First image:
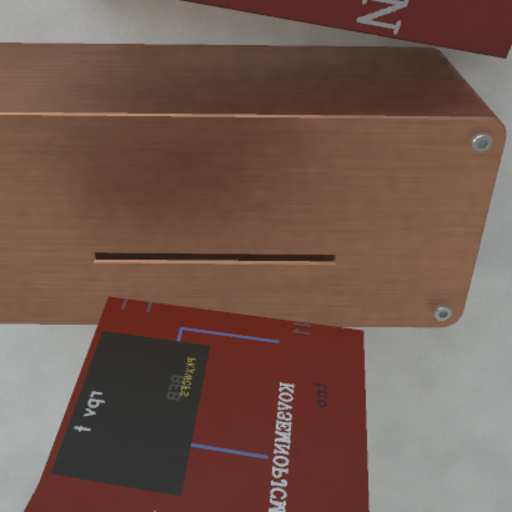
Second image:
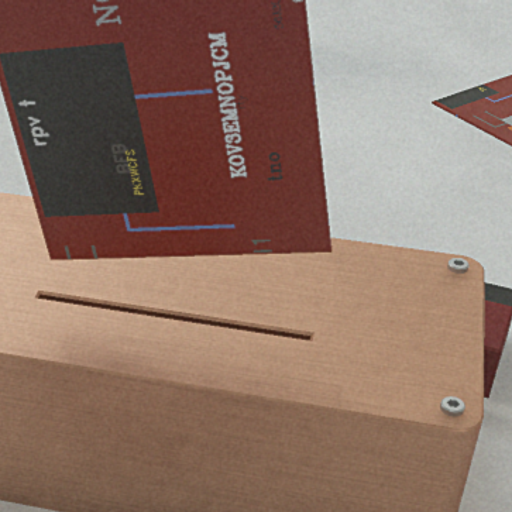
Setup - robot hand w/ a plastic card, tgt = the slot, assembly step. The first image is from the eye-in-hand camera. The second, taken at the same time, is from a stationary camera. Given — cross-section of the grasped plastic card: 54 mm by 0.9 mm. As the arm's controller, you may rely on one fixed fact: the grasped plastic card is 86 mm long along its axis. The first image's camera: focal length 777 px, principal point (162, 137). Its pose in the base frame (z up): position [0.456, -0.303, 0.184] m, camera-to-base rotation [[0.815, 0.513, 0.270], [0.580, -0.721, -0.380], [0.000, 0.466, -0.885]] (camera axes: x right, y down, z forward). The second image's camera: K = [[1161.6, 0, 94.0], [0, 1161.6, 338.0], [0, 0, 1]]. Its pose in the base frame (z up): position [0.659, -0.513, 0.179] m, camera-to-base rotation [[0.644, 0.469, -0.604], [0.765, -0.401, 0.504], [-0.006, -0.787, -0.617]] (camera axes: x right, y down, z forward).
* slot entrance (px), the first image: (215, 258)
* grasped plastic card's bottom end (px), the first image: (232, 313)
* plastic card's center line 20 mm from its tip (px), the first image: (219, 387)
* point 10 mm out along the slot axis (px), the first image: (218, 286)
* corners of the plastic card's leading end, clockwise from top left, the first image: (114, 296), (356, 328), (356, 331), (114, 299)
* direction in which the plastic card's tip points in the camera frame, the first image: [0.20, -0.51, 0.84]
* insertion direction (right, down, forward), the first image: [0.00, -0.47, 0.88]
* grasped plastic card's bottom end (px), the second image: (186, 255)
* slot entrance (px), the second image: (171, 314)
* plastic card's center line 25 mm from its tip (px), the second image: (162, 139)
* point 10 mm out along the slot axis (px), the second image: (173, 273)
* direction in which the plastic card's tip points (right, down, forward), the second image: [0.21, 0.76, 0.61]
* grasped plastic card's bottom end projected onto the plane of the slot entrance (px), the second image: (182, 324)
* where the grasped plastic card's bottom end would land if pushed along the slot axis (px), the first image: (226, 267)
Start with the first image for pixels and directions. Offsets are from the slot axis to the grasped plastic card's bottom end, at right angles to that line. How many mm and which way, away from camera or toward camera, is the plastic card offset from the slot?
3 mm away from the camera.
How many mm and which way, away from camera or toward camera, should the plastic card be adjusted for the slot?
3 mm toward the camera.
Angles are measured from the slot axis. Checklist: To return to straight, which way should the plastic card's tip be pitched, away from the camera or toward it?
The tip should be pitched 2° away from the camera.
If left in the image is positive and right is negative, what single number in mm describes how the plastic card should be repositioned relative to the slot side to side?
+2 mm
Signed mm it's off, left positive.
-2 mm
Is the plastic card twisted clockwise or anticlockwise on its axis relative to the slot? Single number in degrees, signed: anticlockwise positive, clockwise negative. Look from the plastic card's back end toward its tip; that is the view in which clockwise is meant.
1
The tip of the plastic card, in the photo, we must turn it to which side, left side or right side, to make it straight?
left
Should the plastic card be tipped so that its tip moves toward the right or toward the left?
Its tip should move toward the left.
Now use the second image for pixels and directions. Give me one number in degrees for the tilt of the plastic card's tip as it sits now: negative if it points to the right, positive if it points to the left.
-12°
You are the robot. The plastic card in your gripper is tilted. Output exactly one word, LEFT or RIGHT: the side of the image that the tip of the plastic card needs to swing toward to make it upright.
LEFT
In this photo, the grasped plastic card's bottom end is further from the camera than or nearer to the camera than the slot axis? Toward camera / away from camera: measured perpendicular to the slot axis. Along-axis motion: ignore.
nearer
